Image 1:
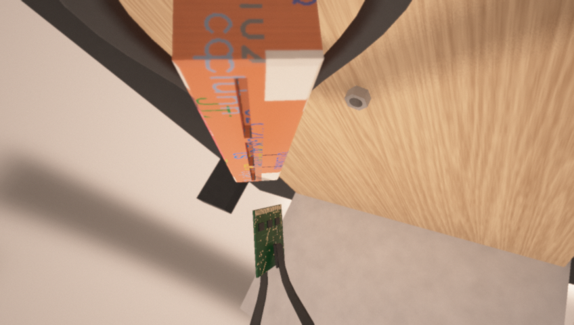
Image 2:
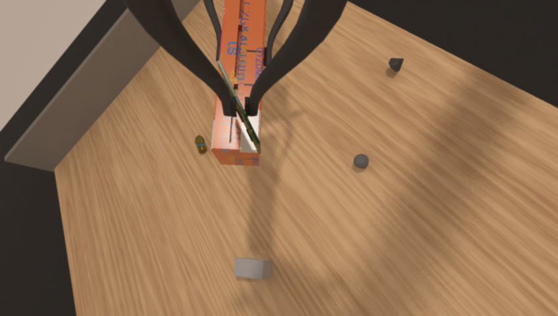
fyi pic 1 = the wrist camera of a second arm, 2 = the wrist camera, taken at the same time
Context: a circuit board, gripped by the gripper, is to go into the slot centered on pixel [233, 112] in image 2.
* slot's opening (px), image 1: [252, 174]
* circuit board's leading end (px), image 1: [268, 206]
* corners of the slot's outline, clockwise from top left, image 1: [249, 168], [254, 167], [255, 180], [251, 180]
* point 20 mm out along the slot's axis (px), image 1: [254, 201]
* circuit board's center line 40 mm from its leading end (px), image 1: [271, 258]
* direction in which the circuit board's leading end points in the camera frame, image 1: [-0.06, -0.99, 0.08]
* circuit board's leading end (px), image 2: [244, 122]
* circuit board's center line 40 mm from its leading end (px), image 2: [239, 105]
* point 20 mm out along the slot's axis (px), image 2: [231, 101]
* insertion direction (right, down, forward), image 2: [-0.07, 0.24, 0.97]
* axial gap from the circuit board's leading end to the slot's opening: 23.3 mm
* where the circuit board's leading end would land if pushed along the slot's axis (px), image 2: [246, 133]
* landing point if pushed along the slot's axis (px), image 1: [266, 177]

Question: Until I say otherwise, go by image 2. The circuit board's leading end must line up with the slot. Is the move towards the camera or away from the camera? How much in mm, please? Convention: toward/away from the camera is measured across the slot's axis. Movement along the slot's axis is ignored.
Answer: away, 18.6 mm

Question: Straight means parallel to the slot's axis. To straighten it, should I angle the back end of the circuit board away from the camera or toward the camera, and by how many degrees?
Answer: Away from the camera, 8 degrees

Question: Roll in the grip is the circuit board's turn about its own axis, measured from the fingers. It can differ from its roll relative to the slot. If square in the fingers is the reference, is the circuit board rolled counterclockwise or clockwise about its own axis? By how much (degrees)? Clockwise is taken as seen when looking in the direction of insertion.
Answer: counterclockwise, 25°

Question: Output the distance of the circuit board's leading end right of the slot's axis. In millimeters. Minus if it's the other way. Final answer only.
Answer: 6.2

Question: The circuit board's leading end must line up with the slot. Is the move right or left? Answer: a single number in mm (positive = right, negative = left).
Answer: -6.2

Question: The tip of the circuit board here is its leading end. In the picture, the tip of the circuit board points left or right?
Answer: right

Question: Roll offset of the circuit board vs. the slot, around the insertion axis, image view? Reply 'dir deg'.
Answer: ccw 29

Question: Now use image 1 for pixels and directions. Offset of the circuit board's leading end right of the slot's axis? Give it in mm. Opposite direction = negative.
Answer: 10.4

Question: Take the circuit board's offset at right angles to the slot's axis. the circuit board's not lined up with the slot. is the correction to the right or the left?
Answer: to the left
